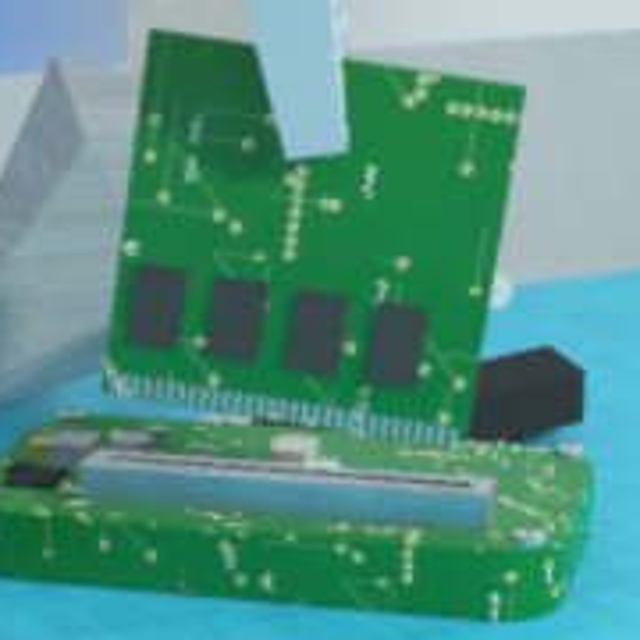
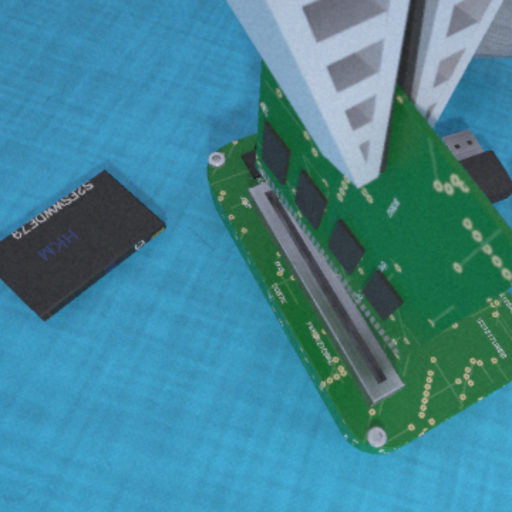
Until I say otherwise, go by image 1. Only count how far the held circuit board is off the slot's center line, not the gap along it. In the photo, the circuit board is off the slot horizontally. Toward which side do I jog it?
The right side

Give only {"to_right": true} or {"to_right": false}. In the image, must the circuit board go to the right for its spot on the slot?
{"to_right": true}

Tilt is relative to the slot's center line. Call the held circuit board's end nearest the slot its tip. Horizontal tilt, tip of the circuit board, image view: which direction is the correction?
Right

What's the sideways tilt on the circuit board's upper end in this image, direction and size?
Right, 8°

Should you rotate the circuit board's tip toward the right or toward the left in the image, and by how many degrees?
Toward the right, 8°

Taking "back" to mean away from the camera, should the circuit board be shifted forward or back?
forward

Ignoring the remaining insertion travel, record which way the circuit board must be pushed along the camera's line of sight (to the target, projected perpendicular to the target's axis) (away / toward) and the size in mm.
Toward, 2 mm
